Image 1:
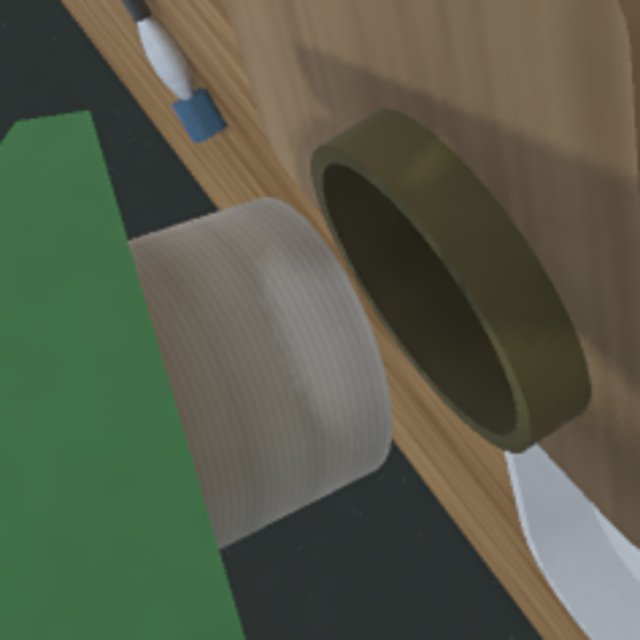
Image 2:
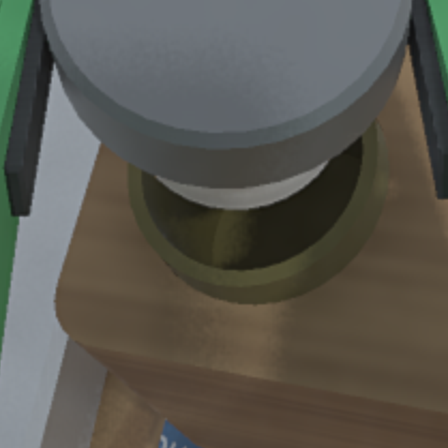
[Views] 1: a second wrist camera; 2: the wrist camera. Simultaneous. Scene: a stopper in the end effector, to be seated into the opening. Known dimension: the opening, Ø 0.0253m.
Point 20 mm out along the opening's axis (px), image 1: (204, 437)
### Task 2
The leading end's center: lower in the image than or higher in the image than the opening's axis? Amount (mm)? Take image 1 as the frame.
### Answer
Higher, 2.1 mm
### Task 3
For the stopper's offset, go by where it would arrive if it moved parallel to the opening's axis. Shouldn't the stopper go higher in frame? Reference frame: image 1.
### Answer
No
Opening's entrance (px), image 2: (250, 156)
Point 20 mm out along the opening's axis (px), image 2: (194, 73)
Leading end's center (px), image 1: (312, 334)
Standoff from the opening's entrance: 8.2 mm
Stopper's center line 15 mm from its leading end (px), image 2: (230, 36)
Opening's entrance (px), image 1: (415, 299)
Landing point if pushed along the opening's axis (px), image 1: (397, 278)
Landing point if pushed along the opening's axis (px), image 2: (257, 137)
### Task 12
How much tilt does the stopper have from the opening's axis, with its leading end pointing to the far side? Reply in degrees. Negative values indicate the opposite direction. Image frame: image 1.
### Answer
+10
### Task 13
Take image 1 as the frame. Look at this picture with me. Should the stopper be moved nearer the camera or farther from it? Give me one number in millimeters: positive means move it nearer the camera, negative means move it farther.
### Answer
+1.0 mm
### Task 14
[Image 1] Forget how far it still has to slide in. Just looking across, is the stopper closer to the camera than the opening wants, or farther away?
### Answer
farther away
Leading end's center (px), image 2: (236, 104)
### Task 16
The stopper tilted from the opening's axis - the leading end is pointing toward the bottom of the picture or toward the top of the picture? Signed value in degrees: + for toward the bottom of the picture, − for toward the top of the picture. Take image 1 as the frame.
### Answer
+10
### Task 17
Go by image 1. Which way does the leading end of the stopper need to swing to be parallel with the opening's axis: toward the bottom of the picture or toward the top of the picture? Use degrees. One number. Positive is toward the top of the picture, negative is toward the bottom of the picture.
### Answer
+10
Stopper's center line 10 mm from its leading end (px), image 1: (200, 380)
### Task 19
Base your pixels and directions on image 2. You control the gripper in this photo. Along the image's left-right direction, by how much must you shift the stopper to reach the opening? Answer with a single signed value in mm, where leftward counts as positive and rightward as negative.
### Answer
+0.9 mm
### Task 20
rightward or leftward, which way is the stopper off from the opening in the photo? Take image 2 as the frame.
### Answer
rightward
